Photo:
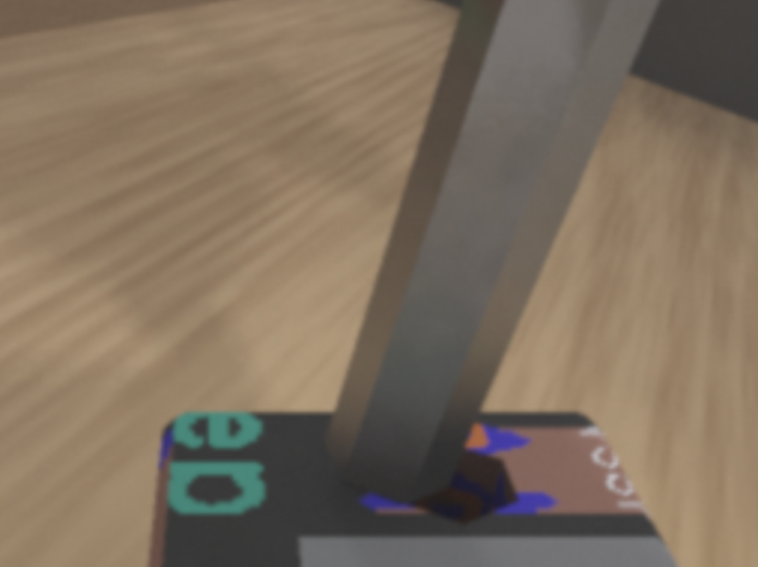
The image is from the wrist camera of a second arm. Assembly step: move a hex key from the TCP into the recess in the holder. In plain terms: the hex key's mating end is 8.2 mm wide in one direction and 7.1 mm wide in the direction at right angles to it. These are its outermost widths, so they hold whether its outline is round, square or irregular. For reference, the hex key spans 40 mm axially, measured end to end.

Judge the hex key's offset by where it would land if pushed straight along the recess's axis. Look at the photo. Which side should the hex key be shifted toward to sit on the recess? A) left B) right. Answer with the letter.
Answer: B
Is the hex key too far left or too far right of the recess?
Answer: left
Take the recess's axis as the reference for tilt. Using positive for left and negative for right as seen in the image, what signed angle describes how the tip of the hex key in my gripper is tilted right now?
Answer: 11°
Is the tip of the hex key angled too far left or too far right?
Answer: Too far left
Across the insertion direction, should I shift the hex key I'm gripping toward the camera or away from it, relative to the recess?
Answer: I should shift it away from the camera.
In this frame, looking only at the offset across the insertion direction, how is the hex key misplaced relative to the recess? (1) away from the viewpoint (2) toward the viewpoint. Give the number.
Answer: 2
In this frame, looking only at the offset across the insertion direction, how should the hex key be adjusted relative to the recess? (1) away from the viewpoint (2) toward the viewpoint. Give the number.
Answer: 1
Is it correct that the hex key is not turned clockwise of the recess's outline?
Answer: Yes
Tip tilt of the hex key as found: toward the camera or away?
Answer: As found, the tip is tilted 5° toward the camera.
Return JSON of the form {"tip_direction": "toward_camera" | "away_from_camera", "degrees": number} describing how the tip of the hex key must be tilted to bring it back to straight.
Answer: {"tip_direction": "away_from_camera", "degrees": 5}
